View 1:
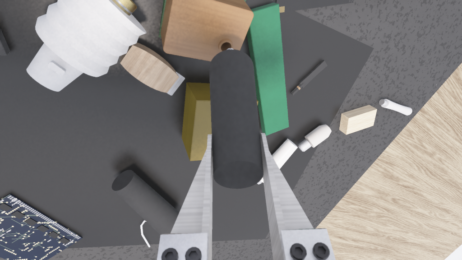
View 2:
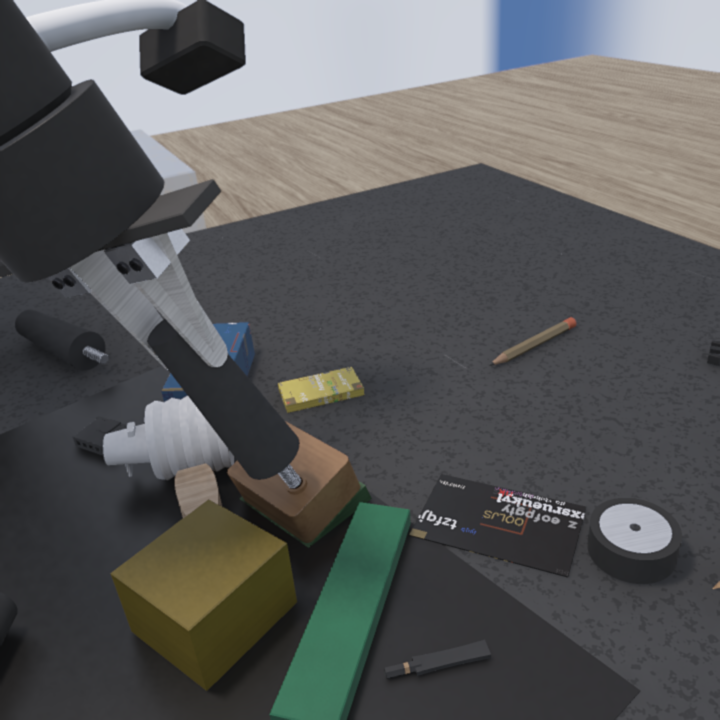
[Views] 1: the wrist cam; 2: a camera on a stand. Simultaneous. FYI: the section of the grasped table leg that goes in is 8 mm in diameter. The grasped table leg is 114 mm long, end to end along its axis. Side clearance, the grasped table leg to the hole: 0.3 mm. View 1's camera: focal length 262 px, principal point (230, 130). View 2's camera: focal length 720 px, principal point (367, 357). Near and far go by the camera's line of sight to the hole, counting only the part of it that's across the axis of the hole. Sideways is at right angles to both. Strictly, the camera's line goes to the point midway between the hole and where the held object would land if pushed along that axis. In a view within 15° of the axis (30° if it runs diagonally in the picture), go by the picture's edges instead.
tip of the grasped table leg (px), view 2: (294, 482)
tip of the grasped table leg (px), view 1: (230, 52)
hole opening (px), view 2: (295, 482)
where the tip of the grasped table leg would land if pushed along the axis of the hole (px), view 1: (229, 49)
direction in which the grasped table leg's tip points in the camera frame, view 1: [-0.04, -0.73, 0.68]
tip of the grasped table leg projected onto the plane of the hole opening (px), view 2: (297, 487)
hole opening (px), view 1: (226, 47)
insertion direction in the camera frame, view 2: [0.26, 0.71, 0.65]
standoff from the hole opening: 4.0 mm
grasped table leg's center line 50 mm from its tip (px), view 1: (233, 93)

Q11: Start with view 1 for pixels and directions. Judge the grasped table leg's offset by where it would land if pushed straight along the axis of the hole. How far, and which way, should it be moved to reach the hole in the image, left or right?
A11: 1.2 mm left

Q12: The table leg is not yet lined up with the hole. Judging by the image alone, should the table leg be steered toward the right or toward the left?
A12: Toward the left

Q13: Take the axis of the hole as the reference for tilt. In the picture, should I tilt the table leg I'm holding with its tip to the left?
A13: Yes

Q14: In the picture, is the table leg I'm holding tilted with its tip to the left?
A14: No

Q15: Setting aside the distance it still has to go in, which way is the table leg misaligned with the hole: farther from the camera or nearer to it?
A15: Farther
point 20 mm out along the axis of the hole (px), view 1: (232, 61)

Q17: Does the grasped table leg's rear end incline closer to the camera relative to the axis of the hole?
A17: yes
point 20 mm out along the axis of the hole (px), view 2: (283, 460)
